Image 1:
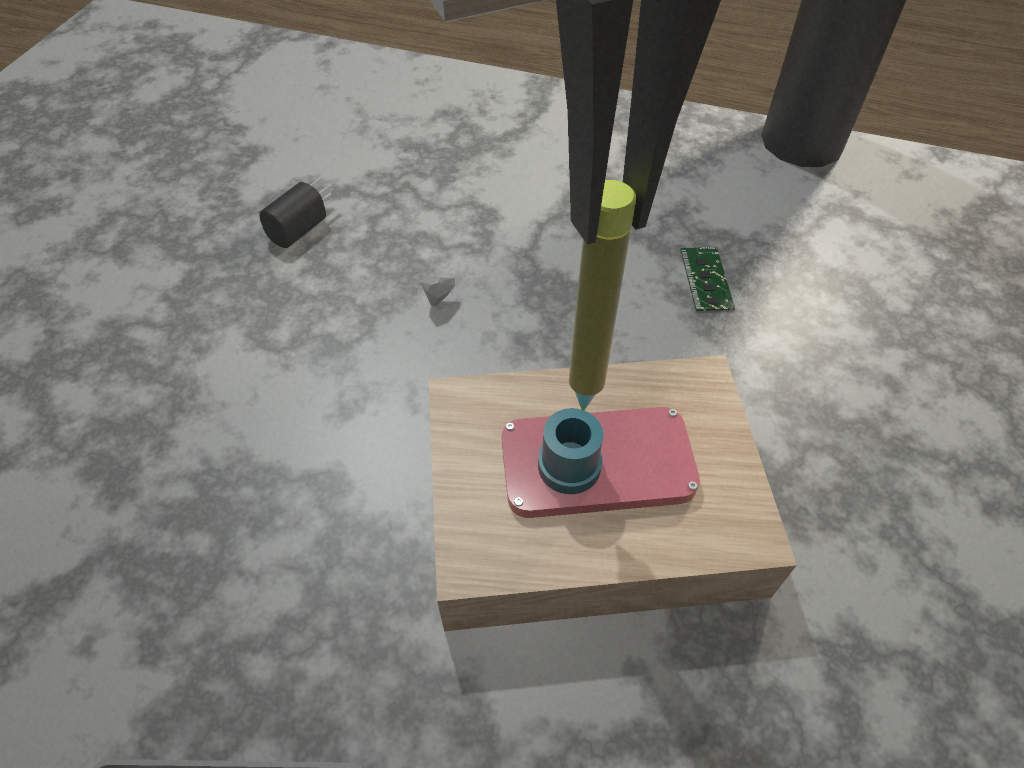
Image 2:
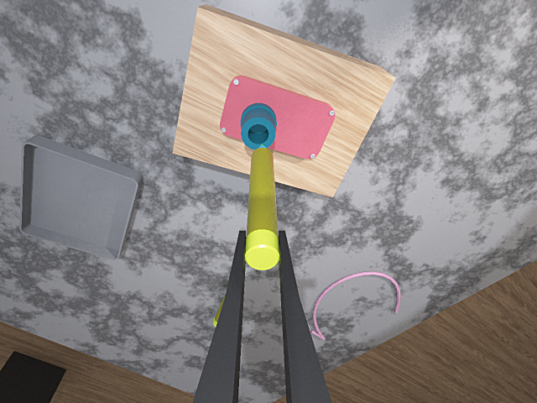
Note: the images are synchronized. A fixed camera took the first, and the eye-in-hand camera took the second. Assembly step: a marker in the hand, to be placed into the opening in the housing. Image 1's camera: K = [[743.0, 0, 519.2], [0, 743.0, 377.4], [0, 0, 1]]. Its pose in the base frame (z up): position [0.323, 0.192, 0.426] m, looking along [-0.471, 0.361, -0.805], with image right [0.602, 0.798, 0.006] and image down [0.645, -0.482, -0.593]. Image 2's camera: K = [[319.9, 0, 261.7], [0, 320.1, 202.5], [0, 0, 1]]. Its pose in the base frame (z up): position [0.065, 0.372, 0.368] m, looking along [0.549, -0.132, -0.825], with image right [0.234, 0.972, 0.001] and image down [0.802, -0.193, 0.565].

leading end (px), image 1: [583, 409]
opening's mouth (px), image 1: [573, 433]
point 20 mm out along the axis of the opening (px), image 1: [575, 411]
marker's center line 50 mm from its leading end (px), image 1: [591, 347]
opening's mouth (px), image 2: [258, 134]
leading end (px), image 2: [262, 145]
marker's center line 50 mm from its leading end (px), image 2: [262, 173]
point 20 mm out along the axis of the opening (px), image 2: [258, 143]
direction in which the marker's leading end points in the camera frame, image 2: [0.00, -0.56, 0.83]
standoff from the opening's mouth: 22 mm
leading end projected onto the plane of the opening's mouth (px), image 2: [262, 135]
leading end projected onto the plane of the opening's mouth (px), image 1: [580, 431]
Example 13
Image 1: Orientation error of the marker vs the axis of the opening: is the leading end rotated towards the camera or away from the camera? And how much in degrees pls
0°
